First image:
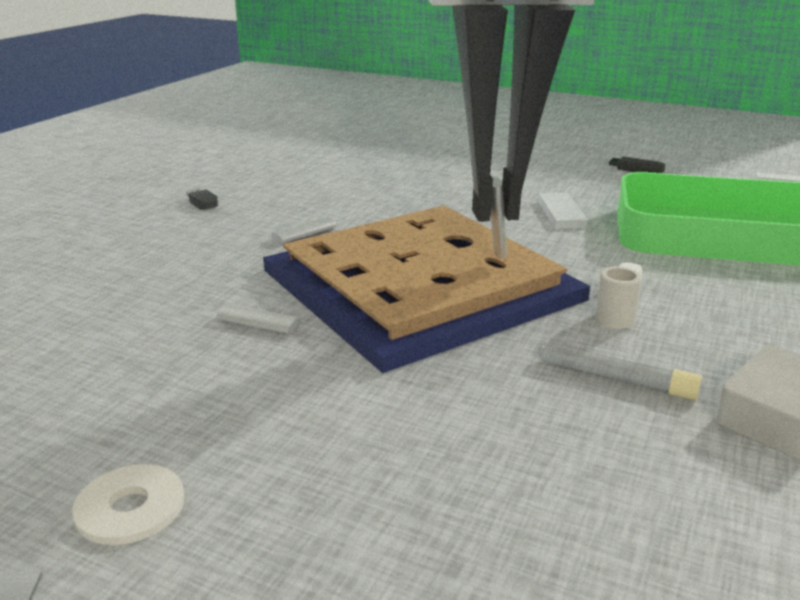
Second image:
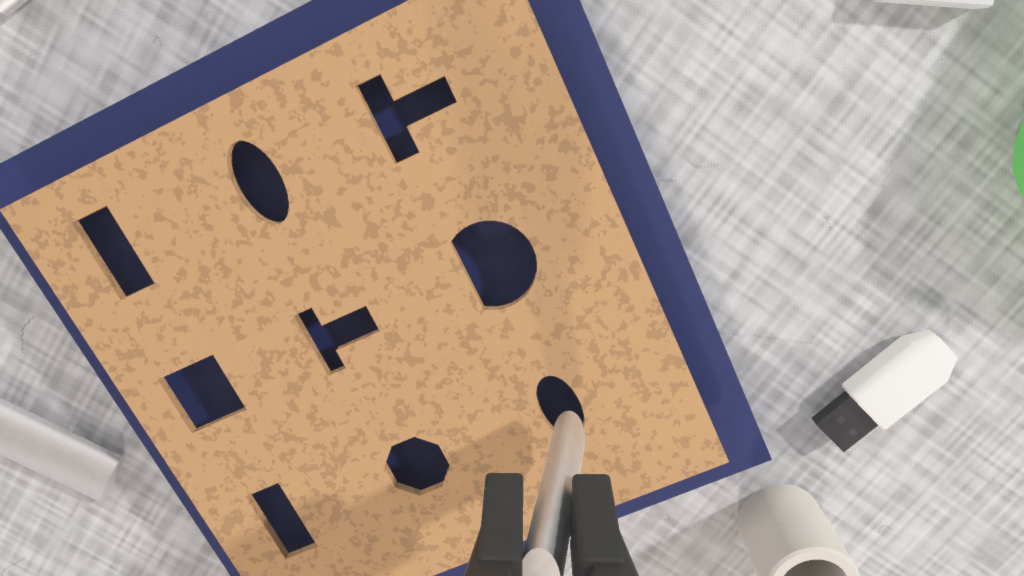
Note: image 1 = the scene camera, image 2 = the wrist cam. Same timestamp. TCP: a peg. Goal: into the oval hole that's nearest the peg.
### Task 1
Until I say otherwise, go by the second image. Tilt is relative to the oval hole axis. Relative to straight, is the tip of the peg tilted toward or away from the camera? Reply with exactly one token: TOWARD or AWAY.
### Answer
TOWARD
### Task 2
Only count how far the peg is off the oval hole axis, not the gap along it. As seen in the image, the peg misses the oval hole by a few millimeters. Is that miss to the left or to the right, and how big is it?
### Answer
To the right, 2 mm
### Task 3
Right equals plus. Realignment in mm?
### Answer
-2 mm
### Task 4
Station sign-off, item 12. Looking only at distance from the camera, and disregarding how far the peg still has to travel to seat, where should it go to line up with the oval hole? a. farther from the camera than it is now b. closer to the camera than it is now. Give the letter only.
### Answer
b
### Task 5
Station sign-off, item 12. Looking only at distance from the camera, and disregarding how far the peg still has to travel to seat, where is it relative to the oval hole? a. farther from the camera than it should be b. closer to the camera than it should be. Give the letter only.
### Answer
a
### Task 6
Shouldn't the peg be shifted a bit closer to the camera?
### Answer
Yes
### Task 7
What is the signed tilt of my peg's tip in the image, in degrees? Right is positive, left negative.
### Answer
8.6°
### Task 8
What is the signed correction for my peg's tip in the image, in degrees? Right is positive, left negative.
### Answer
-8.6°
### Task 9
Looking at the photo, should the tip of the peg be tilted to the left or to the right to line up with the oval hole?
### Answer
To the left.
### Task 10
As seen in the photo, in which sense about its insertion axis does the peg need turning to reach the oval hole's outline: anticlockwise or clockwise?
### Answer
anticlockwise
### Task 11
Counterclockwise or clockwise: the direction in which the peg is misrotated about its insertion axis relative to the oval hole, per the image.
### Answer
clockwise
